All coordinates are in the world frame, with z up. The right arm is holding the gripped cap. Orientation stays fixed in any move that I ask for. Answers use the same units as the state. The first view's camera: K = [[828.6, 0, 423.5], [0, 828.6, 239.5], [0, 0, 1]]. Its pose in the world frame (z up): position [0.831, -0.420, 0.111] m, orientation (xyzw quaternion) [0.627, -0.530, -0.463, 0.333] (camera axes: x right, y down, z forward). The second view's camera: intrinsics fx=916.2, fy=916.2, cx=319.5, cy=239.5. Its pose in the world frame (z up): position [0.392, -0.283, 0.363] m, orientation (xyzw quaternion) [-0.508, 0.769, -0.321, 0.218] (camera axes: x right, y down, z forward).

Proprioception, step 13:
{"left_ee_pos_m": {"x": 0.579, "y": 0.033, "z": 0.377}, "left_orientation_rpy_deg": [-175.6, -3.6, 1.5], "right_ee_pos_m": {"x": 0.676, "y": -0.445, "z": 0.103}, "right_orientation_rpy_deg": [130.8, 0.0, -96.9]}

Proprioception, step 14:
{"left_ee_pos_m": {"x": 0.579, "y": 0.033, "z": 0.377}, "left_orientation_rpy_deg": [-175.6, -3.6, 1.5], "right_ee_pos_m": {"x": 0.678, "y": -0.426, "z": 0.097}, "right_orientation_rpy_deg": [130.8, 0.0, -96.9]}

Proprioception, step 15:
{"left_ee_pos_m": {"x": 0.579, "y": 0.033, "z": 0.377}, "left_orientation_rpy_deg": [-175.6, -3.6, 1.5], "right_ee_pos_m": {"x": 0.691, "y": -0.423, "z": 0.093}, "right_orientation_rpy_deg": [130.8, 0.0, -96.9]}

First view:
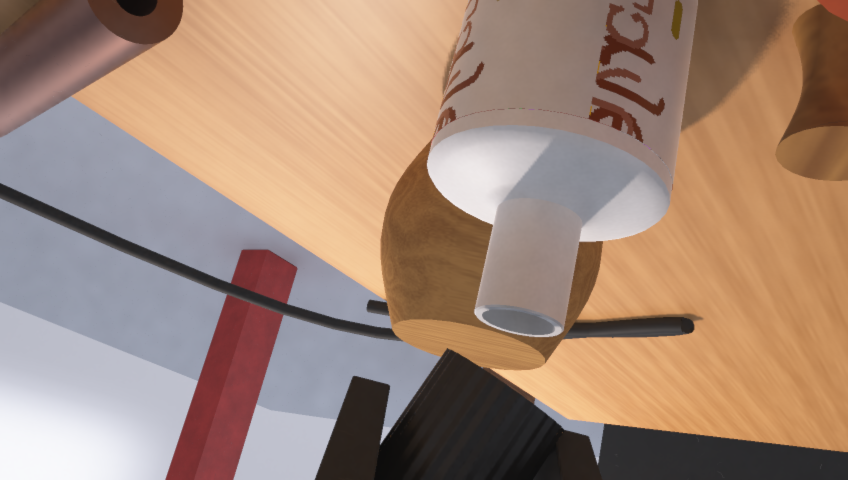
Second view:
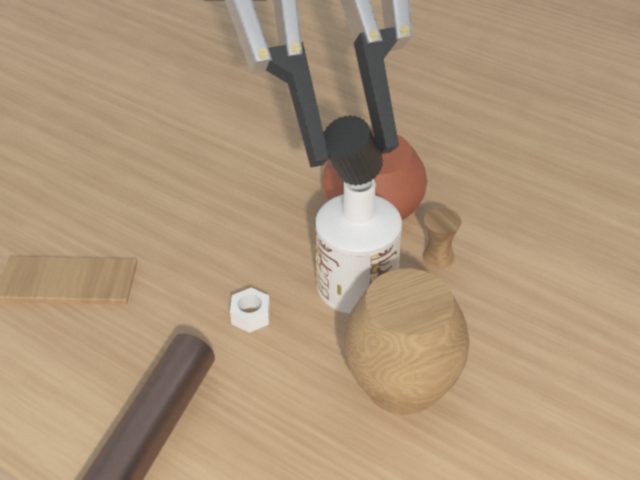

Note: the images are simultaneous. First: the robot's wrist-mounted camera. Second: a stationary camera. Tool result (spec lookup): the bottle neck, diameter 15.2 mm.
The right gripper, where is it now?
{"x": 0.691, "y": -0.423, "z": 0.093}
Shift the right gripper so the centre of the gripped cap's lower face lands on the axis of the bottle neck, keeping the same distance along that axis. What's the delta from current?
{"x": 0.000, "y": 0.000, "z": 0.000}
